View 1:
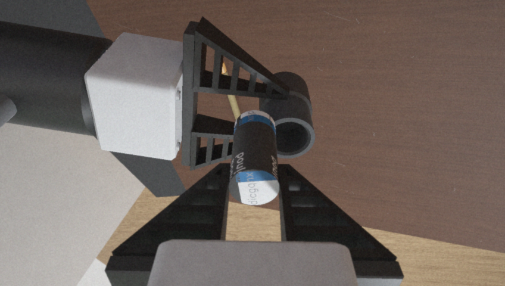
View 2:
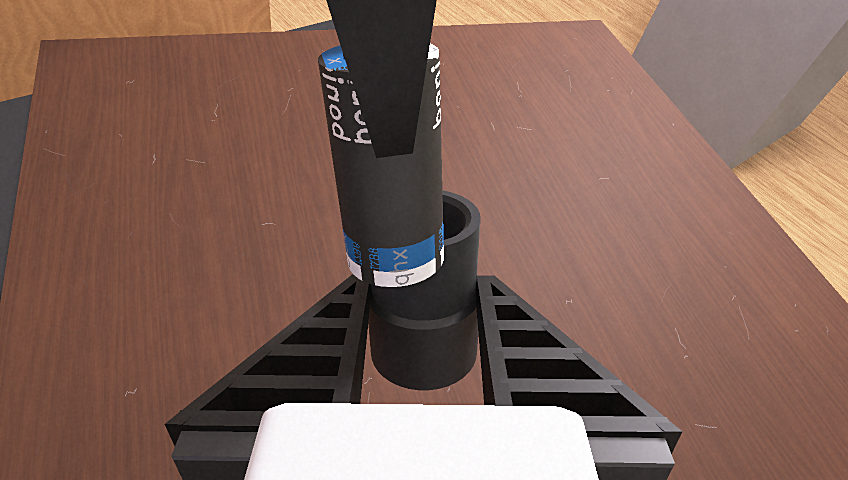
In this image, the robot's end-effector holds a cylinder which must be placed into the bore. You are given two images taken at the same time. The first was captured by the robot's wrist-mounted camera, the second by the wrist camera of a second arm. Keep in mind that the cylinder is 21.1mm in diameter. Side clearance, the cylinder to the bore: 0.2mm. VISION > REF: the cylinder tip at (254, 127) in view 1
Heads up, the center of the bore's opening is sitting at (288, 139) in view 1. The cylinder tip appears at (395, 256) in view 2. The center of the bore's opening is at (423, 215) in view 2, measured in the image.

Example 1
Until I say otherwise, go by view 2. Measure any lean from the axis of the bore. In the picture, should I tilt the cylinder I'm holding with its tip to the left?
Yes
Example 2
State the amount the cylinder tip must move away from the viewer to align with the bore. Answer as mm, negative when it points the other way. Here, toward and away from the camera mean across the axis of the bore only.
+19.0
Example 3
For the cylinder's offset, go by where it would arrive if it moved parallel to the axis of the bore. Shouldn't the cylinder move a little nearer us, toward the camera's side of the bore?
No
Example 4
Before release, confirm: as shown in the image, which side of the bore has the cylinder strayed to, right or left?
Left
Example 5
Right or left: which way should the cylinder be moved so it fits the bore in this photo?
right
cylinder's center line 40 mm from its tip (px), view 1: (254, 182)
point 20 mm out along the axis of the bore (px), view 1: (291, 165)
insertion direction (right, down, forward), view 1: [0.02, -0.66, 0.75]
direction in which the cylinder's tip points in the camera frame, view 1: [0.02, -0.63, 0.78]
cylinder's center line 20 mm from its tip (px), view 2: (388, 174)
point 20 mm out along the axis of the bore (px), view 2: (422, 140)
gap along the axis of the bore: 1.2 mm
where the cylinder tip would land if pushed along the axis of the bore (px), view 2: (396, 261)
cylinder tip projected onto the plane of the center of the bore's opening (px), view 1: (254, 126)
